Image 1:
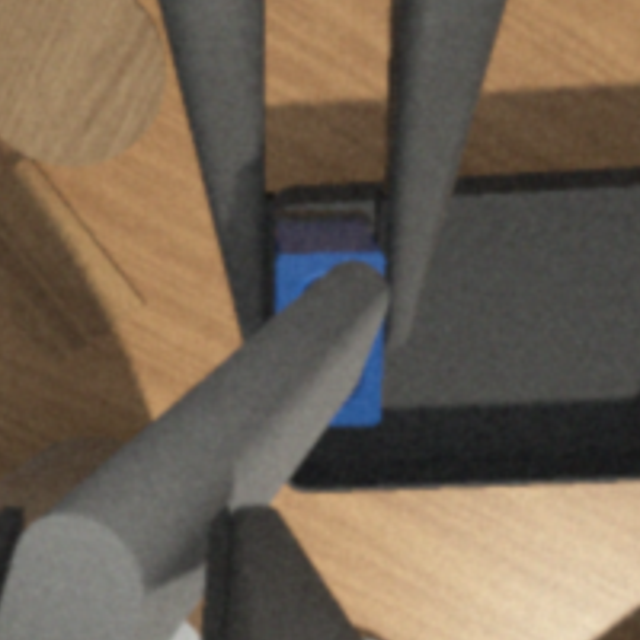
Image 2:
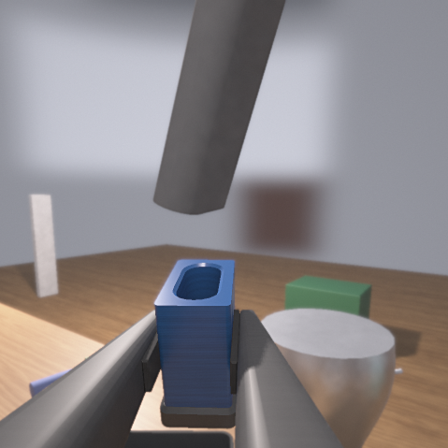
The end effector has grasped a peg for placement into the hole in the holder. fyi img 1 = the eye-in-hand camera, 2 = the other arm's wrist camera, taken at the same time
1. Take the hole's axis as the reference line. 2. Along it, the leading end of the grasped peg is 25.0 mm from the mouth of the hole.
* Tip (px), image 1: (339, 332)
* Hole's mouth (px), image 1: (329, 341)
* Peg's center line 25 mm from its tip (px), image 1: (301, 375)
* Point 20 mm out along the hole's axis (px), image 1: (337, 373)
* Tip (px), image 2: (191, 203)
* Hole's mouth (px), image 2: (200, 279)
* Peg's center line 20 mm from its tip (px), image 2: (212, 122)
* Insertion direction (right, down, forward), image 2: [0.01, 0.94, 0.34]
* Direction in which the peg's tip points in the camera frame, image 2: [-0.29, 0.89, 0.34]
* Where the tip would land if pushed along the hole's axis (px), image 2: (196, 291)
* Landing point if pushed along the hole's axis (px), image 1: (329, 296)
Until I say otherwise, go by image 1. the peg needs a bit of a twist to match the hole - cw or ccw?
ccw
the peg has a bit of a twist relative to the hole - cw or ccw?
cw
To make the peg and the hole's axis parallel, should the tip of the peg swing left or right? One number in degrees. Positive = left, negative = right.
16.8
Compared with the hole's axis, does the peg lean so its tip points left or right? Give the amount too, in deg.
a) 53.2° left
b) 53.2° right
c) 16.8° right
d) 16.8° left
c
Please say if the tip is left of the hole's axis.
No
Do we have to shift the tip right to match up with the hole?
No
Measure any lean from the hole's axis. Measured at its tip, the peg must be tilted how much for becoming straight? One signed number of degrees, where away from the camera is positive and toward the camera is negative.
-4.9°
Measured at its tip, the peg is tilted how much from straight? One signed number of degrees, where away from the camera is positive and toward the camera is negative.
+4.9°
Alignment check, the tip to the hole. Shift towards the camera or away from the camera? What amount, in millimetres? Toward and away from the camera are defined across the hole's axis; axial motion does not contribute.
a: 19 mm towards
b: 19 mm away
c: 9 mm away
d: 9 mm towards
c
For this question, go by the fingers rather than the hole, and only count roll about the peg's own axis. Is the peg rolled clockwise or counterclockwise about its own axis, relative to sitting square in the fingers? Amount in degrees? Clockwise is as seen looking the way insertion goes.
19.5° clockwise
